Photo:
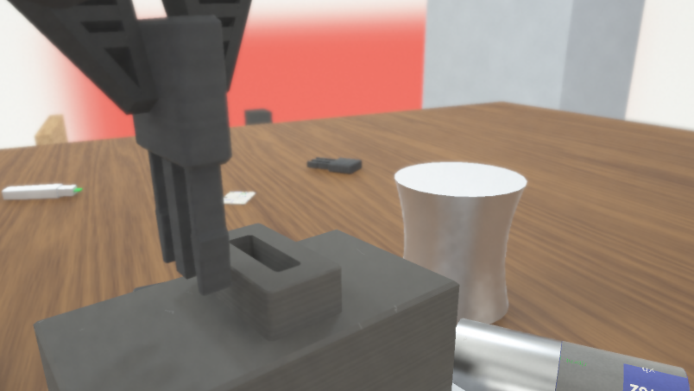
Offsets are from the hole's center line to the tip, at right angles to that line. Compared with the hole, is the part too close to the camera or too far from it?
Too close

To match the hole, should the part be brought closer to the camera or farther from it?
Farther

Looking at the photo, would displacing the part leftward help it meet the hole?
No

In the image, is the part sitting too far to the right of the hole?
No

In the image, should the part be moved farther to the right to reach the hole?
Yes
